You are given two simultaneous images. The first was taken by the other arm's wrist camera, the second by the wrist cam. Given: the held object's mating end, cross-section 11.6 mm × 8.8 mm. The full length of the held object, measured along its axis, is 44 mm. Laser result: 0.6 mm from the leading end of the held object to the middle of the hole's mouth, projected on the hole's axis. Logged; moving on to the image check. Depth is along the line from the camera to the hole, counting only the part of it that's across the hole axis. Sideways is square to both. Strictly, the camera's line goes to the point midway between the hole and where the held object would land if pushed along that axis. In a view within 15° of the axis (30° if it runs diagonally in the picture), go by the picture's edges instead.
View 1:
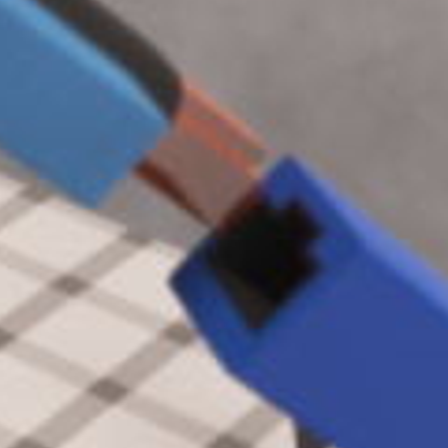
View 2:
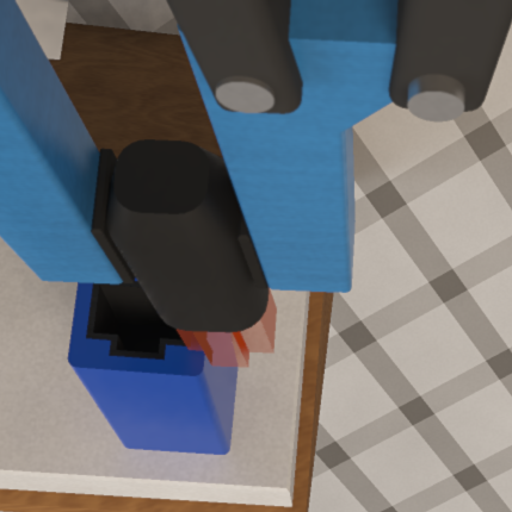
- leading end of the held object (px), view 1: [219, 182]
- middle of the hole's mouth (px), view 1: [260, 263]
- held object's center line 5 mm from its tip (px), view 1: [189, 159]
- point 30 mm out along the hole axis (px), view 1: [44, 101]
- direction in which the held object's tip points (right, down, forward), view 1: [0.72, 0.37, 0.59]
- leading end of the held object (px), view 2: [233, 329]
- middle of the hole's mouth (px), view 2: [142, 312]
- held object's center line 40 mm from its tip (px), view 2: [170, 195]
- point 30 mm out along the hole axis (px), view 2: [100, 215]
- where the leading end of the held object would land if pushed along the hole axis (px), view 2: [233, 331]
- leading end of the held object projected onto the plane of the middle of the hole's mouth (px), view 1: [223, 185]
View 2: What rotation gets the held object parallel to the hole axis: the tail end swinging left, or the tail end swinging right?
right
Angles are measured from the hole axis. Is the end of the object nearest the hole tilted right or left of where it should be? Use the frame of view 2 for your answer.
right
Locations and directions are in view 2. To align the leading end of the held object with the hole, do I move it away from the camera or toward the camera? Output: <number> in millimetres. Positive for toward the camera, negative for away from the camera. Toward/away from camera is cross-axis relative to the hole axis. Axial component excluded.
-6.4
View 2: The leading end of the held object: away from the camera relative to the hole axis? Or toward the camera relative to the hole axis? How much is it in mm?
toward, 6.4 mm
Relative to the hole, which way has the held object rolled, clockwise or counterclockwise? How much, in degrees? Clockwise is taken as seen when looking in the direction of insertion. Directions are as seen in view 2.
counterclockwise, 1.0°
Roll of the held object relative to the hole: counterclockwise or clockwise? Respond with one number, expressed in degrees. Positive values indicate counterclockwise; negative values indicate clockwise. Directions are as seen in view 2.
1.0
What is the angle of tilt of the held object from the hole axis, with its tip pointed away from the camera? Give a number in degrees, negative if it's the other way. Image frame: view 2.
-1.7
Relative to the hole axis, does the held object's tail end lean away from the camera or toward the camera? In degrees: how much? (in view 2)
away, 1.7°
